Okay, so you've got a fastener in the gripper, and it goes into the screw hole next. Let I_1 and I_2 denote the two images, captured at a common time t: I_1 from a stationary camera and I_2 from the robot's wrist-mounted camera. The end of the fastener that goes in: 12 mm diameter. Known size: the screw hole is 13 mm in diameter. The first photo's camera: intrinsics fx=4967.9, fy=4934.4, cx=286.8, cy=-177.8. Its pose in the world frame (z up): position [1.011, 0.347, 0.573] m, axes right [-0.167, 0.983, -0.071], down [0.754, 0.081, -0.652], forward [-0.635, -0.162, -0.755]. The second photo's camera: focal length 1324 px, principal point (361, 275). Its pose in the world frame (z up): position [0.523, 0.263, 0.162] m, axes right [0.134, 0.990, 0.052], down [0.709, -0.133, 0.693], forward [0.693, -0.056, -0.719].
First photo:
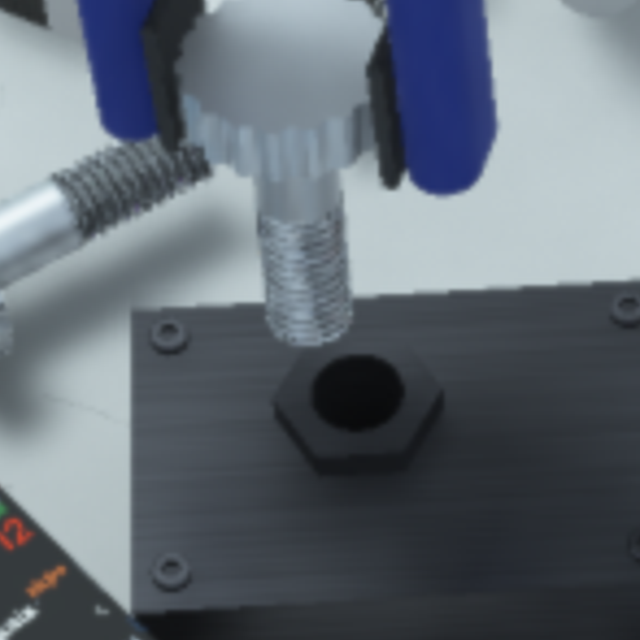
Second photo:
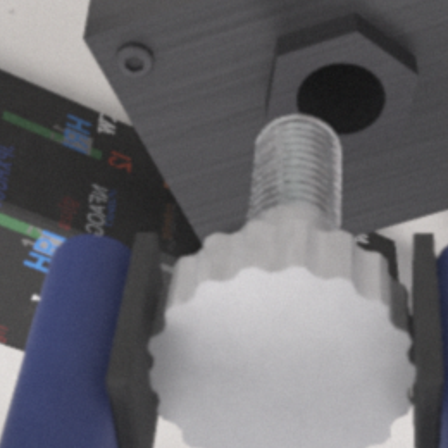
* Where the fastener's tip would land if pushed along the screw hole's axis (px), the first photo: (316, 373)
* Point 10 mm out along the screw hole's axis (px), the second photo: (344, 142)
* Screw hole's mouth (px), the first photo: (357, 392)
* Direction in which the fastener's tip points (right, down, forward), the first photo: [0.07, 0.77, 0.64]
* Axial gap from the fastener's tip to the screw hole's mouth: 13.5 mm
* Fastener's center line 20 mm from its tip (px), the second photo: (292, 231)
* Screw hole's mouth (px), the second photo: (341, 99)
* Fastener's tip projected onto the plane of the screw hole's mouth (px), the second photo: (296, 92)
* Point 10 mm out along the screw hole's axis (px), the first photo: (352, 351)

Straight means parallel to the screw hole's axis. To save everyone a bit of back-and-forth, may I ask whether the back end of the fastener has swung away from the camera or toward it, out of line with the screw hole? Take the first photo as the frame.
Away

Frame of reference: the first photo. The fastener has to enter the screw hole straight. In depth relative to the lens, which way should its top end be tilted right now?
Toward the lens
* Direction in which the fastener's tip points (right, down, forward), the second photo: [0.00, -0.57, 0.82]

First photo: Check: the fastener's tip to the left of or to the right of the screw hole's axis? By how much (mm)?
5.2 mm left

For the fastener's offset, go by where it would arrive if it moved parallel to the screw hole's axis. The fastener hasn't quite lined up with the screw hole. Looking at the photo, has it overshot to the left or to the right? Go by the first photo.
It has overshot to the left.
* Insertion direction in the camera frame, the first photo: [0.07, 0.65, 0.75]
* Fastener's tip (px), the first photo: (310, 317)

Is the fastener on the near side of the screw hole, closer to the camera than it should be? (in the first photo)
No
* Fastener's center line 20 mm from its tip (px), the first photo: (300, 212)
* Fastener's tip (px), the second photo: (298, 151)
